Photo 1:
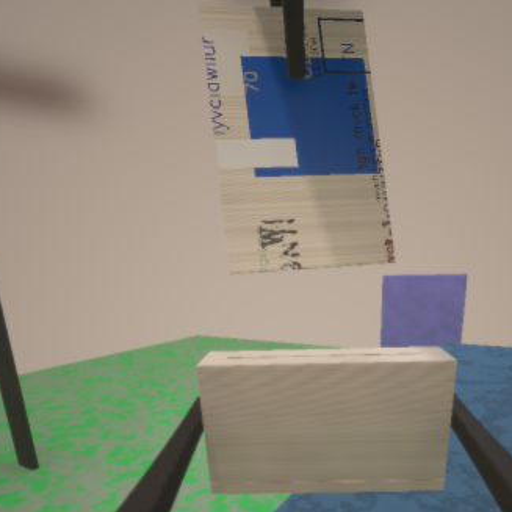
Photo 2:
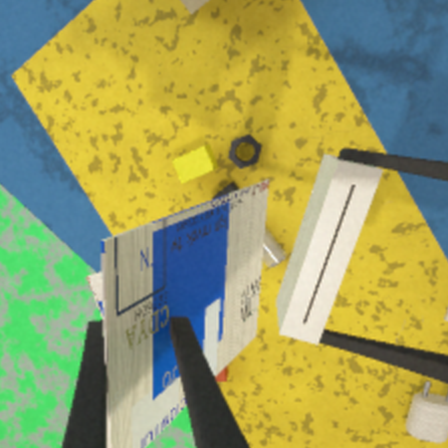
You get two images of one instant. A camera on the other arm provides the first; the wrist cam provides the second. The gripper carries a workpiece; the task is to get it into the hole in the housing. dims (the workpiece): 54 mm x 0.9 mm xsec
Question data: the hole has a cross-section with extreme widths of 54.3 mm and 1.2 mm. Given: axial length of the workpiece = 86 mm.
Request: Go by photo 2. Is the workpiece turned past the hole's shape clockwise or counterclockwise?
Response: counterclockwise
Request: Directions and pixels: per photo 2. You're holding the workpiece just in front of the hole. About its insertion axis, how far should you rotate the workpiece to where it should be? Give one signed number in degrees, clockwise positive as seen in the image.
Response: +11°
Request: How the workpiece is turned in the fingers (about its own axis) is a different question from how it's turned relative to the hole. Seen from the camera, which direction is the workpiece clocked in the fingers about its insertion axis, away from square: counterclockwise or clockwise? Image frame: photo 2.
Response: clockwise
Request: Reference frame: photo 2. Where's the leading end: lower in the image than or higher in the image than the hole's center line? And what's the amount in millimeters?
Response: higher, 3.0 mm
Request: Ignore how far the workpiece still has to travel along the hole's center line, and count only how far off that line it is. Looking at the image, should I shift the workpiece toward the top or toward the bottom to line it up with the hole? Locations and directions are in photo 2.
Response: Shift it toward the bottom of the image.
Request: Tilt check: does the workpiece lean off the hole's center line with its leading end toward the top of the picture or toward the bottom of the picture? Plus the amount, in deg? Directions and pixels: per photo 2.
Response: up, 2°
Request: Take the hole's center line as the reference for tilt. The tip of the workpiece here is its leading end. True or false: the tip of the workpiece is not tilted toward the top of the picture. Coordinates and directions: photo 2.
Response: False
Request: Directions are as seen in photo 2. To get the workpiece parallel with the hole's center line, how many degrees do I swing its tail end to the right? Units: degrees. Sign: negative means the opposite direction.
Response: 20
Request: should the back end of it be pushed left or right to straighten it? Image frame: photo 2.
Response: right
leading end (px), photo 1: (315, 268)
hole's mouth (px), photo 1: (324, 355)
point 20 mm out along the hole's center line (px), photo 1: (324, 281)
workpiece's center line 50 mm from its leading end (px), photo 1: (296, 115)
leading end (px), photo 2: (261, 261)
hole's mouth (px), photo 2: (327, 258)
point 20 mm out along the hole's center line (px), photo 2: (335, 273)
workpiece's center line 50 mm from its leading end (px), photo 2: (190, 312)
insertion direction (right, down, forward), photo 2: [0.26, -0.30, 0.92]
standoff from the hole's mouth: 22.4 mm
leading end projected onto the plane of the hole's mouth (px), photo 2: (260, 246)
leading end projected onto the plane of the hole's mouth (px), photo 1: (316, 337)
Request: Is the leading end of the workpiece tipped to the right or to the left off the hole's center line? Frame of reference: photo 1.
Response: right
